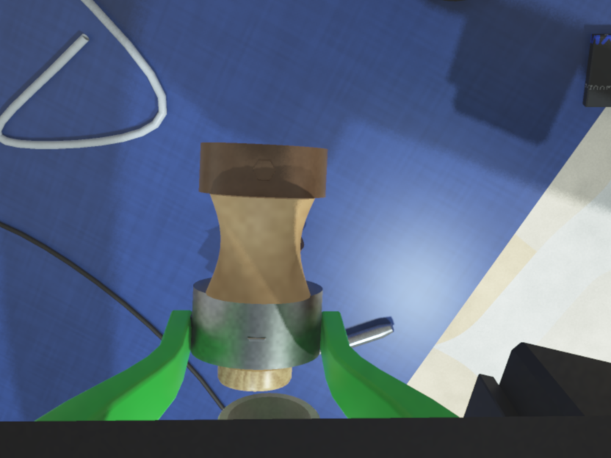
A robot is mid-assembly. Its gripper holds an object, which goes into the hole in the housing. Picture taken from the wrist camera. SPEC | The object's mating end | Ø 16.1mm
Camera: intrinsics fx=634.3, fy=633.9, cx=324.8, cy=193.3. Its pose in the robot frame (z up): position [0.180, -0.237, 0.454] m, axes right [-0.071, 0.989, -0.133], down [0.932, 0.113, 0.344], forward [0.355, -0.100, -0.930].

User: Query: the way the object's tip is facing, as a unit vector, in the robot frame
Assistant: [0.95, 0.06, 0.31]
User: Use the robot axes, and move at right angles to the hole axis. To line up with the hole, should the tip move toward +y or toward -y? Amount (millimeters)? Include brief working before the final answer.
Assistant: Move to the right ≈ 3.5 mm, along [-0.01, 0.98, -0.21]
Move further from the camera ≈ -2.7 mm, along [0.14, -0.20, -0.97]
y: 3.5 × 0.98 + -2.7 × -0.2 = 4.0 mm
So: +y, 4.0 mm
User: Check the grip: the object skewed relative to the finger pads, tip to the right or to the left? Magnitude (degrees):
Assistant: left, 1°
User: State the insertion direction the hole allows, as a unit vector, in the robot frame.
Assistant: [0.99, 0.04, 0.13]
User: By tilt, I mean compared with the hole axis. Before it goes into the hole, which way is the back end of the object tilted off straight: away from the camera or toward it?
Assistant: The back end is tilted 11° away from the camera.
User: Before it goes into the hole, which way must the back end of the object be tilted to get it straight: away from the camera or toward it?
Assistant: The back end must be tilted 11° toward the camera.
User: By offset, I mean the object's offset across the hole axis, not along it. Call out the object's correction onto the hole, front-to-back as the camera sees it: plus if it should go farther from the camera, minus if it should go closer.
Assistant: -2.7 mm
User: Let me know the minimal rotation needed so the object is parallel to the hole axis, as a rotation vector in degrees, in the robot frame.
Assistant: [0, 11, -1]
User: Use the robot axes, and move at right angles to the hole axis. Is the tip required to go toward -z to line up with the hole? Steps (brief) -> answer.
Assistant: Move to the right ≈ 3.5 mm, along [-0.01, 0.98, -0.21]
Move further from the camera ≈ -2.7 mm, along [0.14, -0.20, -0.97]
z: 3.5 × -0.21 + -2.7 × -0.97 = 1.9 mm
So: no
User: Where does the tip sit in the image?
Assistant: (254, 379)
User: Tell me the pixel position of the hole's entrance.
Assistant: (269, 419)
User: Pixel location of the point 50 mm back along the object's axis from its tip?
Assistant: (264, 150)
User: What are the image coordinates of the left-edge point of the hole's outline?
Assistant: (227, 419)
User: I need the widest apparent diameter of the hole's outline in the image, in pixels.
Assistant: 84 px
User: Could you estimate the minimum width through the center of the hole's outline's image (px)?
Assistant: 47 px
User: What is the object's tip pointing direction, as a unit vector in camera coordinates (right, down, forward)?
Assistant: [-0.05, 1.00, 0.04]
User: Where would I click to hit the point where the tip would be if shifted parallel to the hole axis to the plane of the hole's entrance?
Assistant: (253, 412)
